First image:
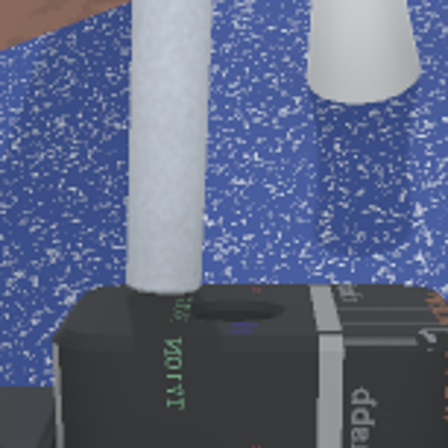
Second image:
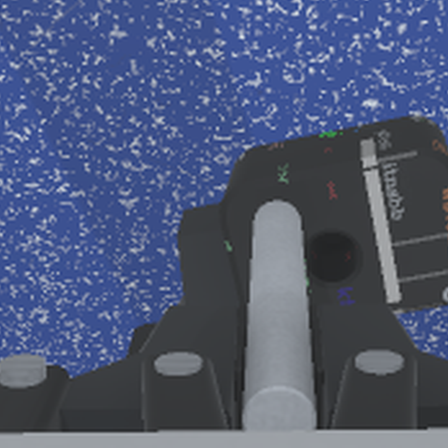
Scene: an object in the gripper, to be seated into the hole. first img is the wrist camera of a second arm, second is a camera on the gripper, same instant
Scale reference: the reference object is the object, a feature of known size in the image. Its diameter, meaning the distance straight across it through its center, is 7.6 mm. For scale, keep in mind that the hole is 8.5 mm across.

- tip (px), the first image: (163, 287)
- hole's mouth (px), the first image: (234, 310)
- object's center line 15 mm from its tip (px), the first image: (168, 134)
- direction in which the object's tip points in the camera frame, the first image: [-0.06, 0.94, 0.32]
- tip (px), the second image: (277, 223)
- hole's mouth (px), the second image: (332, 259)
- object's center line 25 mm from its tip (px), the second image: (278, 274)
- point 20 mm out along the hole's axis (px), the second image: (331, 304)
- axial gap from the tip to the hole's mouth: 0.8 mm
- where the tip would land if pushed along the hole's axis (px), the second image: (277, 222)
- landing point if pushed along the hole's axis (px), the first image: (163, 294)
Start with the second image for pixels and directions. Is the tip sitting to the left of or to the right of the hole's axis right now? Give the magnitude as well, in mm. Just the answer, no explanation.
9.2 mm left
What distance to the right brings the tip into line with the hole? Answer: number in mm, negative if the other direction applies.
9.2
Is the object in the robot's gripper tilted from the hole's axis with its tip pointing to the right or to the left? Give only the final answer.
left
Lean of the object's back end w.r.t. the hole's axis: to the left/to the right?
right
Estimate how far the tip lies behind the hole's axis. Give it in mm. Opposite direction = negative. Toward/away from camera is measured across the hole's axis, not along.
-5.4
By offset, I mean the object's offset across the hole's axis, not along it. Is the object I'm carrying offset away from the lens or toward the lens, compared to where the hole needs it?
It's offset toward the lens.
